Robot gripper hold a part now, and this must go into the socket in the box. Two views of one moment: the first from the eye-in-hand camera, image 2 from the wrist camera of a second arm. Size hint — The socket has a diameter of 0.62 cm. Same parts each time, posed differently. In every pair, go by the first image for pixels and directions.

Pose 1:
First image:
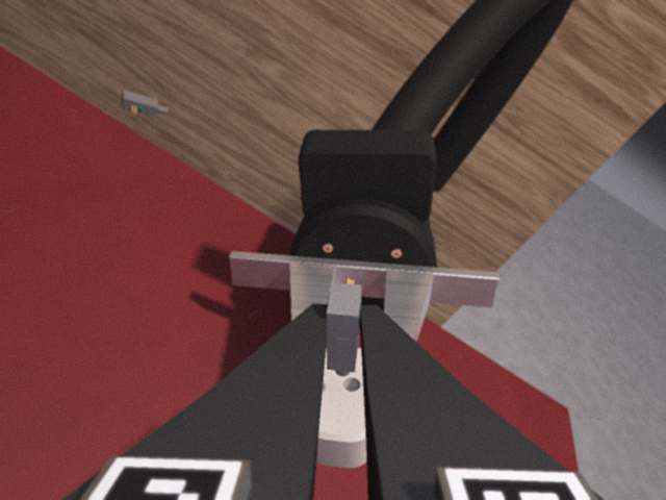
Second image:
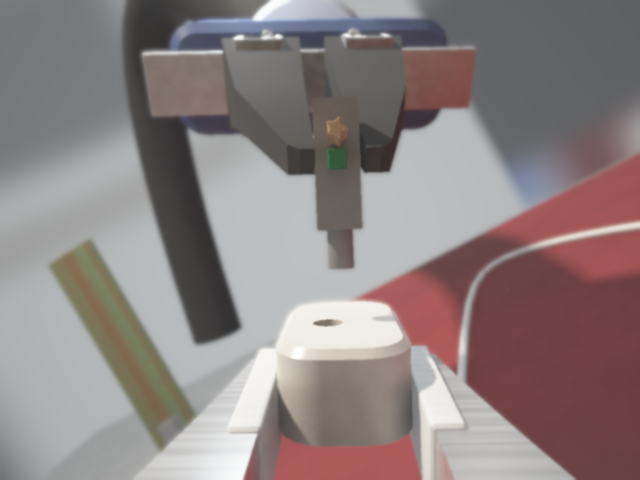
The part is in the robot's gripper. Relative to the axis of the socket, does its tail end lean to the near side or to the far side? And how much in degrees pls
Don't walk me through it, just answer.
Near side, 4°
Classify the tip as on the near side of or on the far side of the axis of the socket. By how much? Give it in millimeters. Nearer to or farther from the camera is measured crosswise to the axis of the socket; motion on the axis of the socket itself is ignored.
Near side, 2.9 mm
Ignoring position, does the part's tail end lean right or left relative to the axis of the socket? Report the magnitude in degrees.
0°
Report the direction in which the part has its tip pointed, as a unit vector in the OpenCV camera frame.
[-0.01, 0.77, 0.63]

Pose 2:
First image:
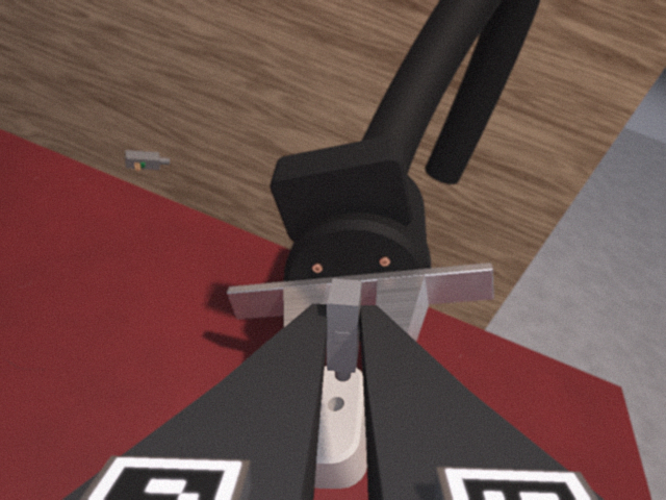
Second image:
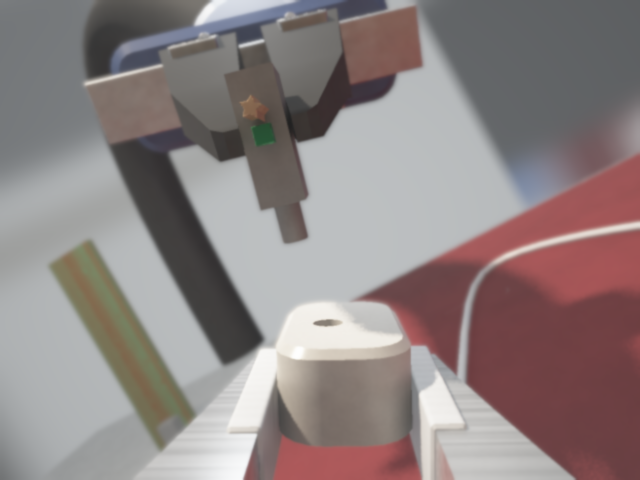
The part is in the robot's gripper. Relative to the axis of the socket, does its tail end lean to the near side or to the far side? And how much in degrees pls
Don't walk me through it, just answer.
Far side, 1°
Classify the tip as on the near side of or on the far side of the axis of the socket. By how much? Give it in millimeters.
Near side, 3.9 mm
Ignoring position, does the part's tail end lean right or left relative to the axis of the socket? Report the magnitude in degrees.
Right, 13°
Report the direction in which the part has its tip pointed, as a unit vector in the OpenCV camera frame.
[-0.01, 0.86, 0.50]

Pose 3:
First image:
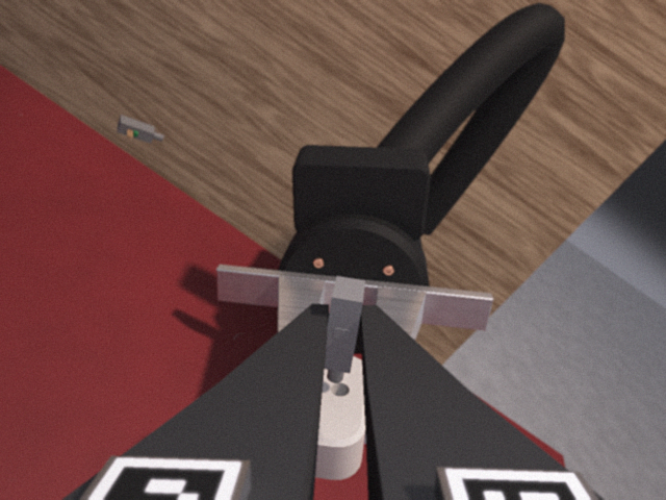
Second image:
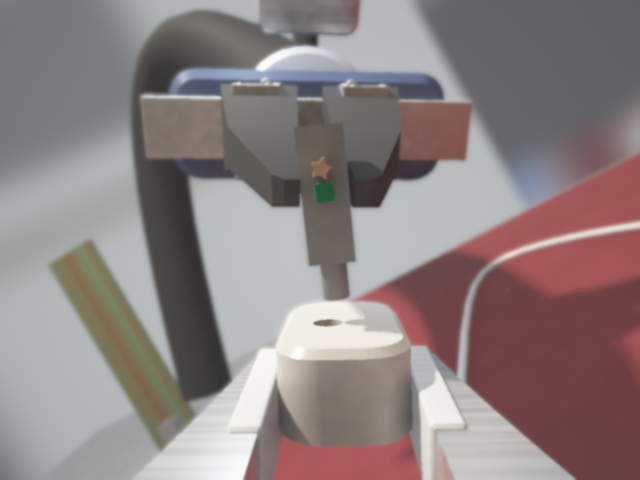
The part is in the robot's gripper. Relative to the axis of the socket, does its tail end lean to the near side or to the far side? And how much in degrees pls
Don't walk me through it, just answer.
Far side, 3°
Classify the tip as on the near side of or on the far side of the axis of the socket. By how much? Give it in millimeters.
Near side, 0.2 mm
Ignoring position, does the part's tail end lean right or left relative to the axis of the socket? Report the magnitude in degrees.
Right, 4°
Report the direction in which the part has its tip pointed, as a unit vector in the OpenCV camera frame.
[-0.12, 0.89, 0.43]

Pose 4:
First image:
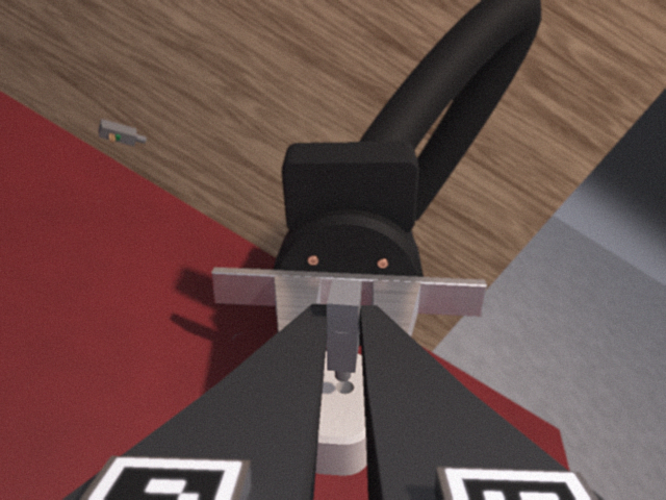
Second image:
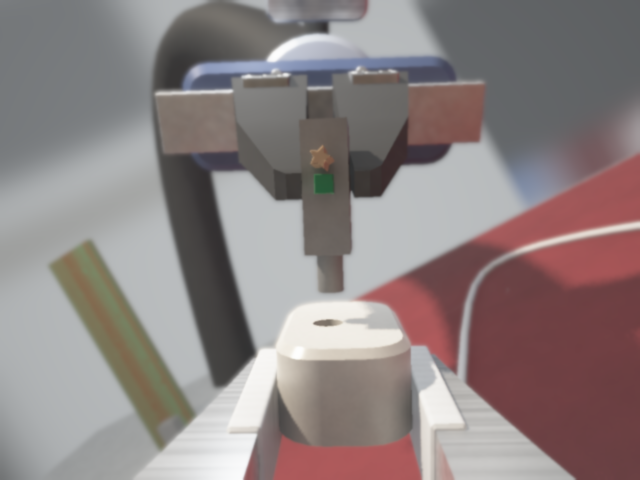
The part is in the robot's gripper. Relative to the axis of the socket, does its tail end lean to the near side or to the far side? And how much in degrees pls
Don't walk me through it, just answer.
0°
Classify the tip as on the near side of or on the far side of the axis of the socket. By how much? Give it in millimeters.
Near side, 1.2 mm
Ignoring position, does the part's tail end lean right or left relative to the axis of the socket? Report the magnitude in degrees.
0°
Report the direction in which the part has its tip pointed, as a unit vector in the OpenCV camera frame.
[-0.01, 0.86, 0.50]

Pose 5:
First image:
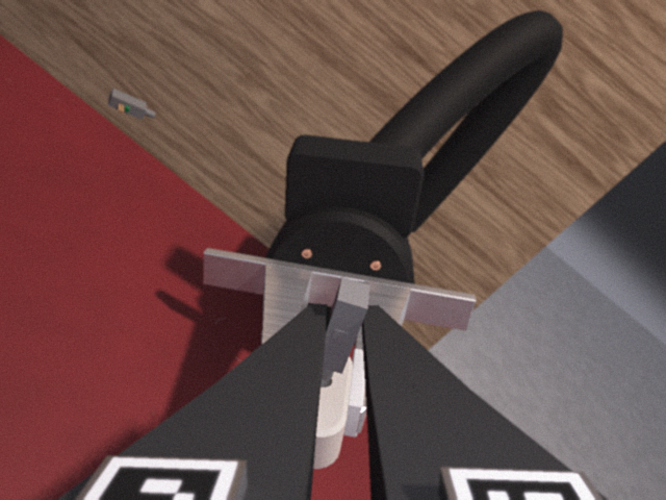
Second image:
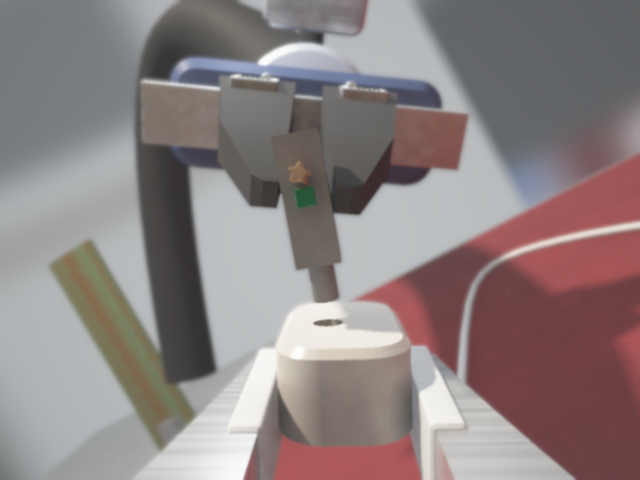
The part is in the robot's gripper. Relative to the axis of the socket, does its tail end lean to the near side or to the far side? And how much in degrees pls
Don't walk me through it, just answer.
Far side, 1°
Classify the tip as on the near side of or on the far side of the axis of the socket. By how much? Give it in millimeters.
Near side, 1.6 mm
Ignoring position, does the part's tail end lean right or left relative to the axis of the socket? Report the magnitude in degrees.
Right, 8°
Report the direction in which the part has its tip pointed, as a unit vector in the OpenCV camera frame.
[-0.27, 0.84, 0.47]

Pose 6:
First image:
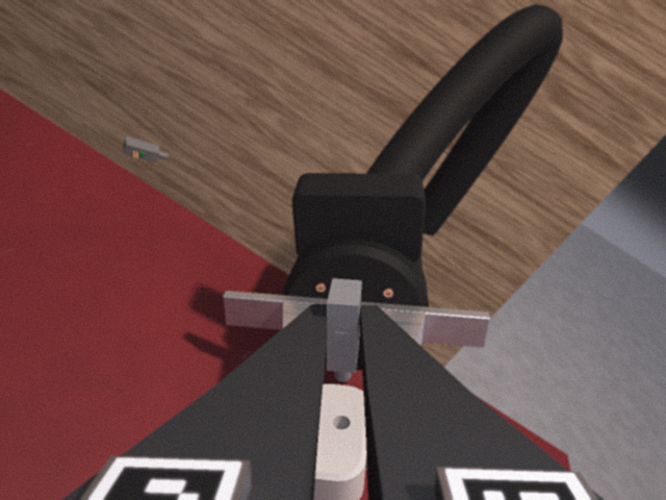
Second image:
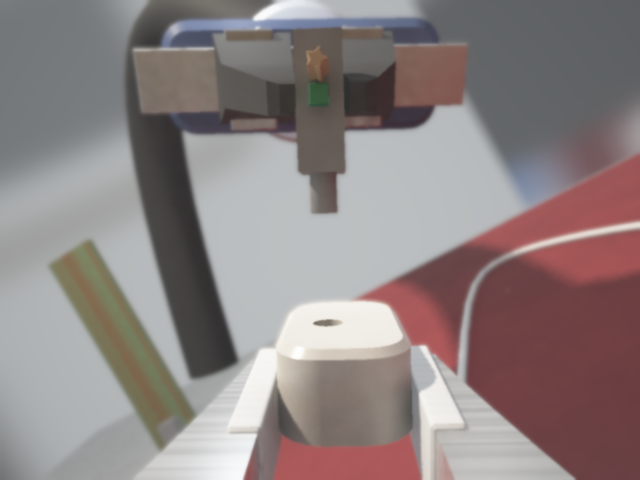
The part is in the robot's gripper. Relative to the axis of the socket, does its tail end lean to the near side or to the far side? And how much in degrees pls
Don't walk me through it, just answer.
0°
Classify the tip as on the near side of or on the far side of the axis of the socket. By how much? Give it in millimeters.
0.0 mm
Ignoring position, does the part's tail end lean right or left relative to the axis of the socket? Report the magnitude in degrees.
0°
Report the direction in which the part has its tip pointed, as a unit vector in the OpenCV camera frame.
[-0.01, 0.86, 0.50]
